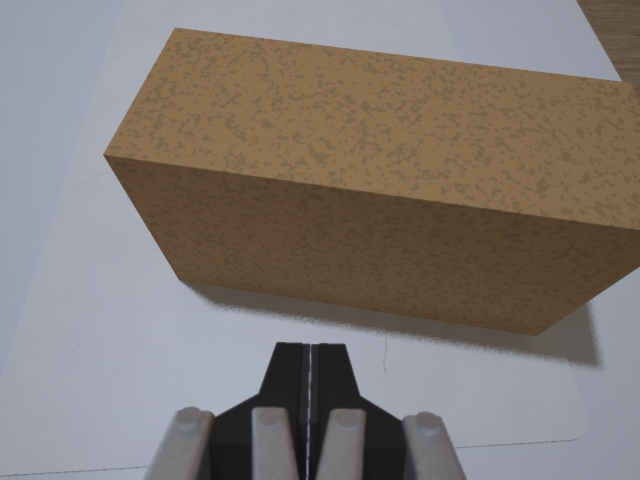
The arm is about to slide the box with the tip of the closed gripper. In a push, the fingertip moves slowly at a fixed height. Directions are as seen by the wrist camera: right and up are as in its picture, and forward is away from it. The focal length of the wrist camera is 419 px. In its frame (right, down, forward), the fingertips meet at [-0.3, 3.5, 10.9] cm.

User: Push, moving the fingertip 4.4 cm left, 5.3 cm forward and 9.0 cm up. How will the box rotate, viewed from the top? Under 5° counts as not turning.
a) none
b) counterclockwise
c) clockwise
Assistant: c
